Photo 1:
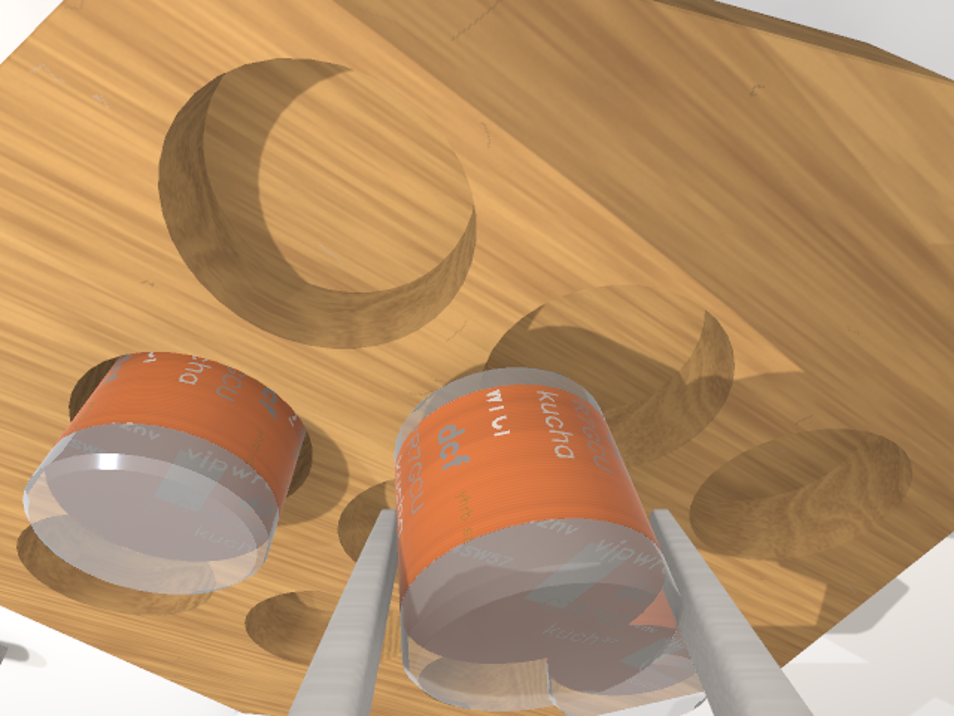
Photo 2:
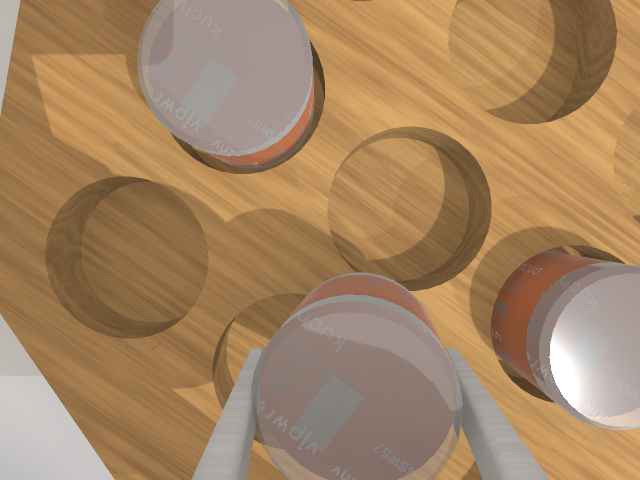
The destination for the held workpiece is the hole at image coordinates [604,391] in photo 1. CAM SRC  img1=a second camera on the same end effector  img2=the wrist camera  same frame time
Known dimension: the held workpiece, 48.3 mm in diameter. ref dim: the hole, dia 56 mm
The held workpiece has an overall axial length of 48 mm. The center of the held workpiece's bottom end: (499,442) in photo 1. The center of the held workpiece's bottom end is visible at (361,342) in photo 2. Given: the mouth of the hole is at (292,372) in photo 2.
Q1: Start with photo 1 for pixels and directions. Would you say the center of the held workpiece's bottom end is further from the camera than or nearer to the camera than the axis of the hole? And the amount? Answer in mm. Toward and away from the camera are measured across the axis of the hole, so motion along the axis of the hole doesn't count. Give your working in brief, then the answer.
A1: Photo 1: leading end at (499,442), hole at (604,391)
Photo 2: leading end at (361,342), hole at (292,372)
Let g be the gap along the axis, d the offset away from photo 1's camera, and s the offset to the right in photo 1
s ≈ -25.1 mm
In photo 1 it looks 6.2 mm out along the axis: 0.69 g + 0.71 d + 0.1 s = 6.2
In photo 2 it looks -13.1 mm out along the axis: 0.37 g - 0.88 d + 0.32 s = -13.1
Solving: g = 4.7 mm, d = 7.7 mm
Answer: further, 7.7 mm

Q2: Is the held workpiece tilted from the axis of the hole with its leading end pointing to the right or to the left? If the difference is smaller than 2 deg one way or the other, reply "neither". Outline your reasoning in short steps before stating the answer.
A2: Leading end at (499,442)
30 mm back along its center line: (525,557)
If it were straight, that would be at (504,559)
The difference has a component of 20.9 px to the right
At about 5.21 px/mm, that's 20.9 / 5.21 = 4.0 mm
Its rear end leans asin(4.0 / 30) = 8° that way, so its leading end points to the left
Answer: left

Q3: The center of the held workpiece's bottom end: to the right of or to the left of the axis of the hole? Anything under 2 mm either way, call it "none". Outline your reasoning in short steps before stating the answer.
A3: Leading end at (499,442), hole at (604,391)
Gap along the axis ≈ 4.4 mm
Pushed straight in, it lands at (499,428)
Its miss has a component of 109.8 px to the left
Scale that way ≈ 4.38 px/mm
Offset = 109.8 / 4.38 = 25.1 mm
Answer: left
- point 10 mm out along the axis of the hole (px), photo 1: (612,423)
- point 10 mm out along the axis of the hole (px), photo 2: (290,384)
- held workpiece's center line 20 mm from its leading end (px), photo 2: (358,364)
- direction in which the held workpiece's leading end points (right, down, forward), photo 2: [0.13, -0.07, 0.99]
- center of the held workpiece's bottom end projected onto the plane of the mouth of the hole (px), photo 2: (359,338)

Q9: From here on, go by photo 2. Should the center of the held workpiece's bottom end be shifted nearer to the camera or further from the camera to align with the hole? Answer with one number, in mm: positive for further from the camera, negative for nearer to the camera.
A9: 11.0

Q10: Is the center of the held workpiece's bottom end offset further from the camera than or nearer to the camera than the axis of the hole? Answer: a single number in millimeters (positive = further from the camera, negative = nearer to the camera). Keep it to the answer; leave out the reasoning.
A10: -11.0
